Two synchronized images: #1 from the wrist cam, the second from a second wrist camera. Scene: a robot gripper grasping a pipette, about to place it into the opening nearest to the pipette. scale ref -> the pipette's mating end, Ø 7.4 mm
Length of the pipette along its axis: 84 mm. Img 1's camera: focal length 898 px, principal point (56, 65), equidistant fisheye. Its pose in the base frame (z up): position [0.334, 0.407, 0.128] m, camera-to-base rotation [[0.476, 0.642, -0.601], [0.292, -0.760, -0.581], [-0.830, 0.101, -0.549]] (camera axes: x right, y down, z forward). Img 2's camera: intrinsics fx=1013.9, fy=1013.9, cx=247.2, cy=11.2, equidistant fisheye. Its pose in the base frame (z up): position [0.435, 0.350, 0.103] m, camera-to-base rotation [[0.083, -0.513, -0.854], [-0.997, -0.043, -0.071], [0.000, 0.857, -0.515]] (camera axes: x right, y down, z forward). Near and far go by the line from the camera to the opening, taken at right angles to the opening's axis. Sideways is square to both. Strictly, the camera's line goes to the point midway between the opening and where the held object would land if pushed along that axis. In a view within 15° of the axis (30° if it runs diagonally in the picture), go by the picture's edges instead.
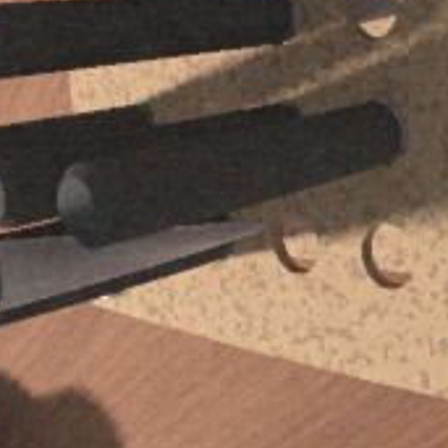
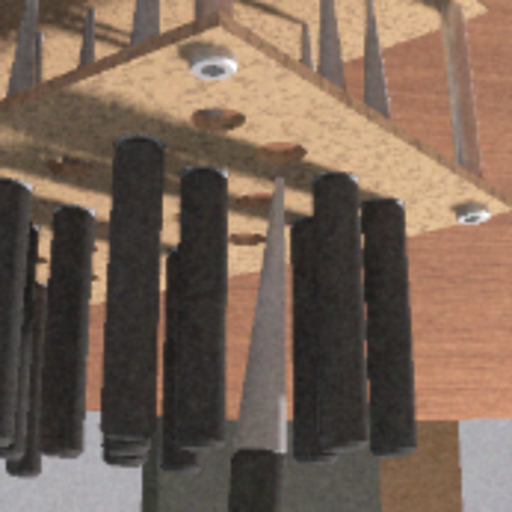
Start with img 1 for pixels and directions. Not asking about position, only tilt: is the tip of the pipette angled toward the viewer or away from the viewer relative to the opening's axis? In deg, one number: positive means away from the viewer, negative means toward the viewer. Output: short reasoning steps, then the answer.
If it were straight, the pipette would be seen about 46° from end-on
It's seen about 43° from end-on
Its tail end leans 46 - 43 = 3° toward the viewer, so its tip points away from the viewer
=> 3

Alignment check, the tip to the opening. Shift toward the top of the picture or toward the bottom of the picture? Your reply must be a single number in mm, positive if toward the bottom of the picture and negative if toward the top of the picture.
3.8

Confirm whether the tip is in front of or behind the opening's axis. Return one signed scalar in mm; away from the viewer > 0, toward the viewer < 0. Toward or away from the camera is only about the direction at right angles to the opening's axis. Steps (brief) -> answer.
Img 1: tip at (260, 225), opening at (295, 244)
Img 2: tip at (279, 179), opening at (280, 152)
Let g be the gap along the axis, d the offset away from img 1's camera, and s the offset downward in img 1
s ≈ -3.8 mm
In img 1 it looks 3.5 mm out along the axis: 0.7 g + 0.72 d + 0.02 s = 3.5
In img 2 it looks -0.2 mm across the axis (right is positive): 0.82 d + 0.58 s = -0.2
Solving: g = 2.6 mm, d = 2.4 mm
=> 2.4

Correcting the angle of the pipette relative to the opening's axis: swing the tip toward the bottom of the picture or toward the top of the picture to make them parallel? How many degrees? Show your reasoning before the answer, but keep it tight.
Tip at (260, 225)
30 mm back along its center line: (73, 262)
If it were straight, that would be at (70, 281)
The difference has a component of 17.4 px toward the top of the picture
At about 9.08 px/mm, that's 17.4 / 9.08 = 1.9 mm
Its tail end leans asin(1.9 / 30) = 4° that way, so its tip points toward the bottom of the picture
=> 4° up
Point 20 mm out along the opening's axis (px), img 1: (179, 283)
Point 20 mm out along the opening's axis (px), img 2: (282, 281)
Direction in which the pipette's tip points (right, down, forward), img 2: [0.08, -0.87, 0.49]
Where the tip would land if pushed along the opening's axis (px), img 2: (279, 164)
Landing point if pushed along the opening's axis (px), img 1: (273, 221)
